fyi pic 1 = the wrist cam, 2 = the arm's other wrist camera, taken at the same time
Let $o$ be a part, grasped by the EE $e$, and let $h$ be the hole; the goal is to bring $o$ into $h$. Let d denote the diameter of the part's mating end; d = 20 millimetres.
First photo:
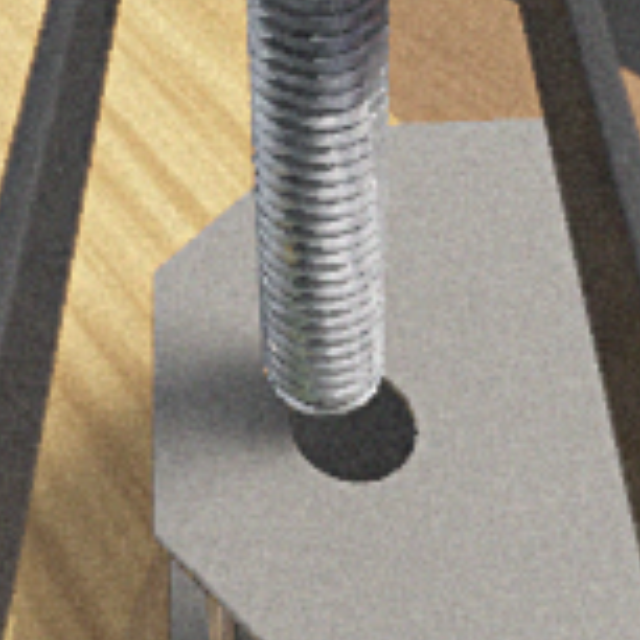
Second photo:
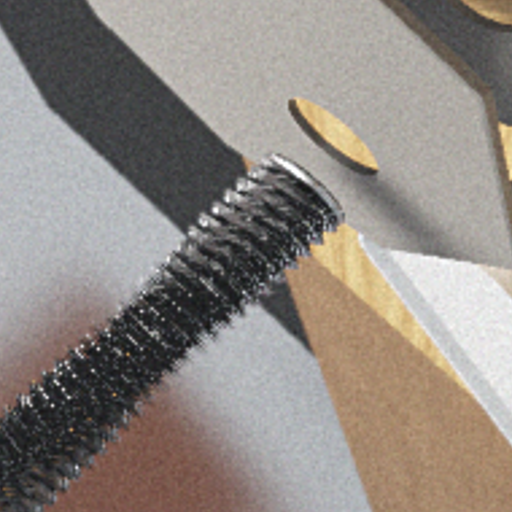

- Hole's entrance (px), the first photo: [352, 422]
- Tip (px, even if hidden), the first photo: [322, 364]
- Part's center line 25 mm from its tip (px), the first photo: [320, 259]
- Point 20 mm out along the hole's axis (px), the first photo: [352, 342]
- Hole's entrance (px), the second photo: [331, 136]
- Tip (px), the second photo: [306, 186]
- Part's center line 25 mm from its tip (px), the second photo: [213, 275]
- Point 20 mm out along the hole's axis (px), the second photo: [255, 210]
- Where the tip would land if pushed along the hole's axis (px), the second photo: [339, 154]
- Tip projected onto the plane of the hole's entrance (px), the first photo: [322, 399]
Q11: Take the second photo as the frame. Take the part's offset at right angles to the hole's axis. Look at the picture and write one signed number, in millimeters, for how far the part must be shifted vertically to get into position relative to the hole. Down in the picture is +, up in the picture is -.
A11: -3 mm
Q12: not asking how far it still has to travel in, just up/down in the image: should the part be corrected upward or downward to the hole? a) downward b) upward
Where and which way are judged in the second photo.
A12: b
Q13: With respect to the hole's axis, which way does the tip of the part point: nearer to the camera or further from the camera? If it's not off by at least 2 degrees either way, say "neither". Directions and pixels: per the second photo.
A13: neither
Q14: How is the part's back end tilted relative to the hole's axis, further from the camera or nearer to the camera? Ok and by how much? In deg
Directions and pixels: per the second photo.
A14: 0.0 degrees
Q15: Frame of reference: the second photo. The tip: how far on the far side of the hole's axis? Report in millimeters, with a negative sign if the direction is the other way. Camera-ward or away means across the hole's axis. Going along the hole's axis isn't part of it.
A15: 5
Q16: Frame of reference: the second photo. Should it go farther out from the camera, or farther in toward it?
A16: Farther in toward the camera, 5 mm.
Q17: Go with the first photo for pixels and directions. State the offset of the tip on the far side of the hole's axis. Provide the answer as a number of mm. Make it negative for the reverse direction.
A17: 4
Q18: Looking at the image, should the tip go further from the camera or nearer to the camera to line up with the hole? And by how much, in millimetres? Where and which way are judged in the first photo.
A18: 4 mm nearer
